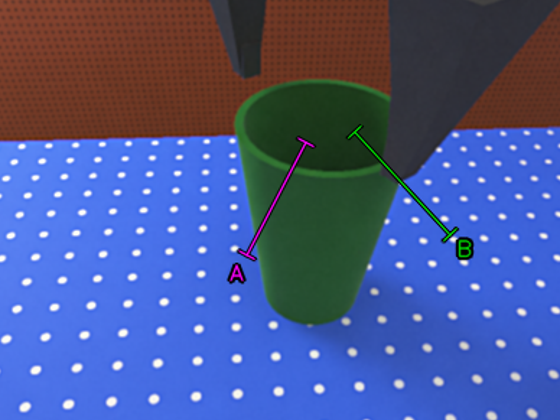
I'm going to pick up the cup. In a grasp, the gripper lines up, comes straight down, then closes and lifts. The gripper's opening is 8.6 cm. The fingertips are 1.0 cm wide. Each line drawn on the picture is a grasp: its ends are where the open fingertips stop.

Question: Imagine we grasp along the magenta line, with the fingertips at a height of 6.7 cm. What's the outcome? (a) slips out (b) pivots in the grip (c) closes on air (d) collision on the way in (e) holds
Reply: e
